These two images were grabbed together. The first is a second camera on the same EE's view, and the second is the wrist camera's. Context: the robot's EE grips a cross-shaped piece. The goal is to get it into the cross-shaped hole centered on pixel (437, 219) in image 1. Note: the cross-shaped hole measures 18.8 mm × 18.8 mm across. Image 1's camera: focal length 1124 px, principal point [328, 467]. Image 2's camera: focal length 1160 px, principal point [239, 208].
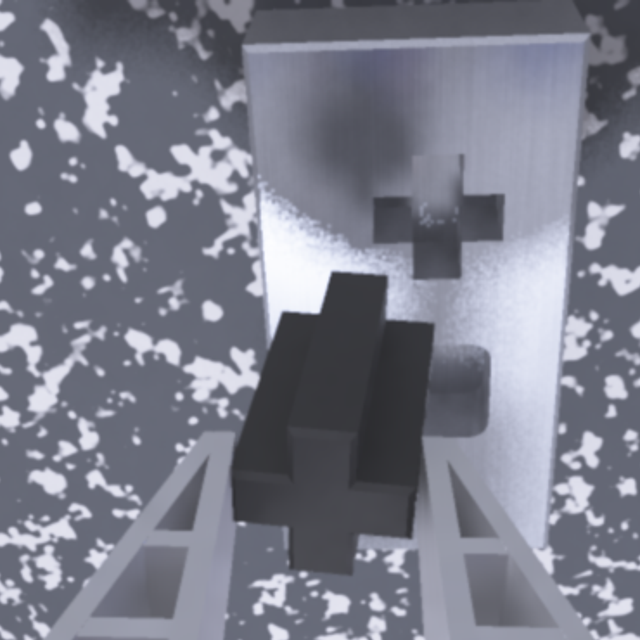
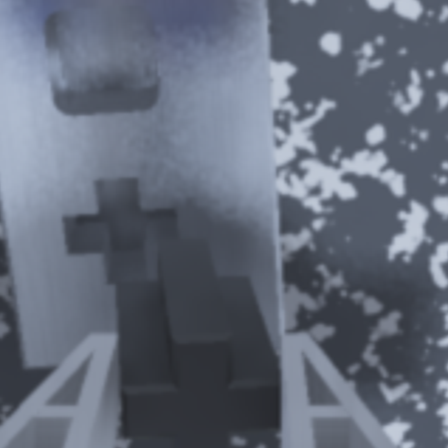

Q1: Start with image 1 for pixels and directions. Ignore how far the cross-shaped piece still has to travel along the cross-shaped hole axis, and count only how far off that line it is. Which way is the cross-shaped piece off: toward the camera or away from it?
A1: Away from the camera, 2.1 mm.
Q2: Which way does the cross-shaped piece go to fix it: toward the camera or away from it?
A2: Toward the camera, 2.1 mm.
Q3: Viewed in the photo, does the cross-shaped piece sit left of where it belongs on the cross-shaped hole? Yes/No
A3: Yes
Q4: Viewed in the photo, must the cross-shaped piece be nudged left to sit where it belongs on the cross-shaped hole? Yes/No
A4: No
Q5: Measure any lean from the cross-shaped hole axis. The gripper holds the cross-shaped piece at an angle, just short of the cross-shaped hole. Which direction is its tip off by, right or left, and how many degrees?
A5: Right, 5 degrees
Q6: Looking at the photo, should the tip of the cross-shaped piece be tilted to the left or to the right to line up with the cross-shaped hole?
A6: To the left.
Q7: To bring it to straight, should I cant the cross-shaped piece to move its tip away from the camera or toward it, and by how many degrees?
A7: Tip away from the camera, 3°
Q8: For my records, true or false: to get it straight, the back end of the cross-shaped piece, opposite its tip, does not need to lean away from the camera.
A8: True
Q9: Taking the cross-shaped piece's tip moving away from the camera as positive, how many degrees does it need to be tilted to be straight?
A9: 3°
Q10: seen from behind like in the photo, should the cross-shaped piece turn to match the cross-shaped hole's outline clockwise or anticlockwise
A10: anticlockwise
